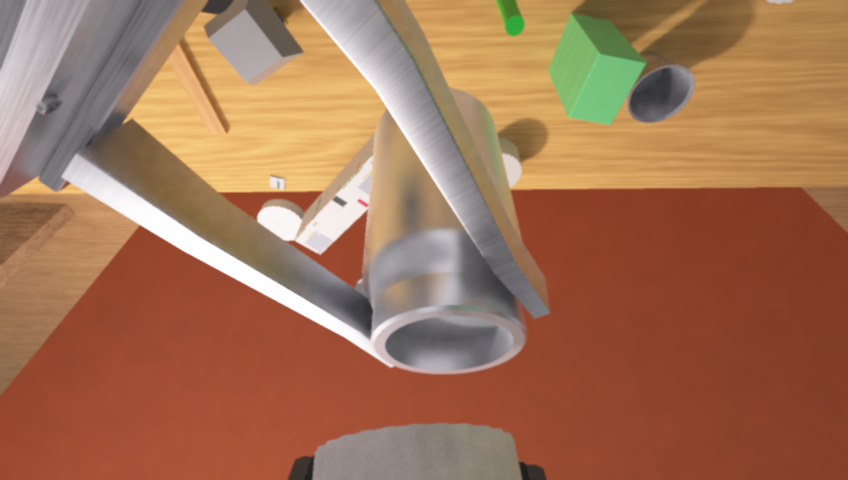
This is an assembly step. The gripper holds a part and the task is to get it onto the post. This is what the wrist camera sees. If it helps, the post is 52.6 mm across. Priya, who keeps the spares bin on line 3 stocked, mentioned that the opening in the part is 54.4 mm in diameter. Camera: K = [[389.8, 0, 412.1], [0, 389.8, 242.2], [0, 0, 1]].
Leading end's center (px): [415, 449]
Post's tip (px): [448, 346]
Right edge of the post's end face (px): [523, 344]
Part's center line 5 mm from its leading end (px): [416, 468]
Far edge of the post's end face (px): [447, 374]
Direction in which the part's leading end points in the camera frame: [-0.06, -0.78, 0.63]
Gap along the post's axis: 30 mm
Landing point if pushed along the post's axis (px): [414, 352]
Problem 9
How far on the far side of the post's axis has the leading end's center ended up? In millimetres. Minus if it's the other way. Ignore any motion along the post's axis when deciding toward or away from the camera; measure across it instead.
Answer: +4
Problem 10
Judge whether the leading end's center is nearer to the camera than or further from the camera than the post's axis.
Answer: Further
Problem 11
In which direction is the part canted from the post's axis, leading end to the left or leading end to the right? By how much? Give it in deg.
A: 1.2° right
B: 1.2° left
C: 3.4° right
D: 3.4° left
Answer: D
